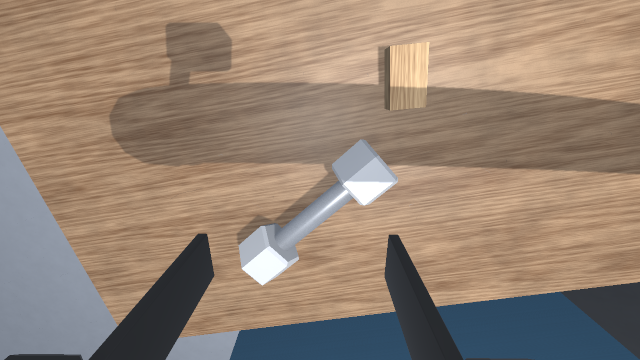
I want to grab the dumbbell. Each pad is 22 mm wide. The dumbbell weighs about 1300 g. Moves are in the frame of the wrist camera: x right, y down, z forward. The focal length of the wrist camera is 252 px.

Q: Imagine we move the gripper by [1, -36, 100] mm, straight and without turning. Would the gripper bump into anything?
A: No

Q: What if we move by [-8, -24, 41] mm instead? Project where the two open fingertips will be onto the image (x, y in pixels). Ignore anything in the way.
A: [227, 193] and [353, 193]

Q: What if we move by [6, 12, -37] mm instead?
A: [175, 335] and [442, 338]

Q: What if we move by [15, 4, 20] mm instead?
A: [258, 251] and [405, 251]

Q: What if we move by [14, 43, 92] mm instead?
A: [279, 274] and [373, 275]

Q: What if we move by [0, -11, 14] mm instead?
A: [224, 222] and [378, 223]

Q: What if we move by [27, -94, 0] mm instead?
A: [273, 34] and [448, 34]

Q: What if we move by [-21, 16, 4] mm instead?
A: [167, 288] and [335, 289]

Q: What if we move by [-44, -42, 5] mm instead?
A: [118, 158] and [284, 158]
